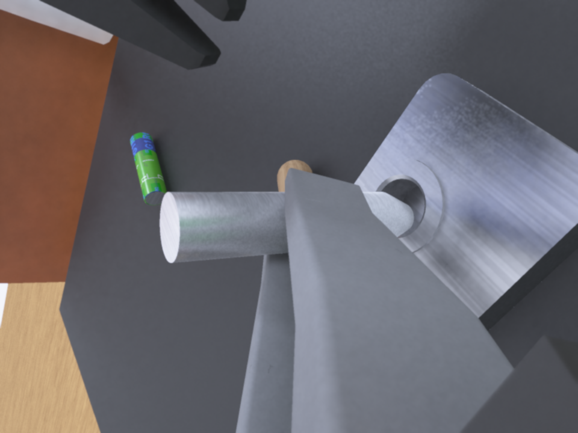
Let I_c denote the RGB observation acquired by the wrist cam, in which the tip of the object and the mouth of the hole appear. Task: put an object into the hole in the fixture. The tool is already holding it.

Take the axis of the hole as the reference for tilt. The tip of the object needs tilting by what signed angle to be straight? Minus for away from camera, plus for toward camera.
-9°

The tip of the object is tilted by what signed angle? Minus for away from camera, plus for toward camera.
+9°

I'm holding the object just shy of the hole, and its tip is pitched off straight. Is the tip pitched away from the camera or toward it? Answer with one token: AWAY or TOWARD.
TOWARD

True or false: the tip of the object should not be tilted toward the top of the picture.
True

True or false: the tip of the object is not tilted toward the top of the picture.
False

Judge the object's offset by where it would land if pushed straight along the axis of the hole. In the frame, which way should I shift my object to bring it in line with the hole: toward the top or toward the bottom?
top

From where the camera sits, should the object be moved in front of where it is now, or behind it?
behind

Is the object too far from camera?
No

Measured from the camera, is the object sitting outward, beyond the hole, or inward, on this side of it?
Inward
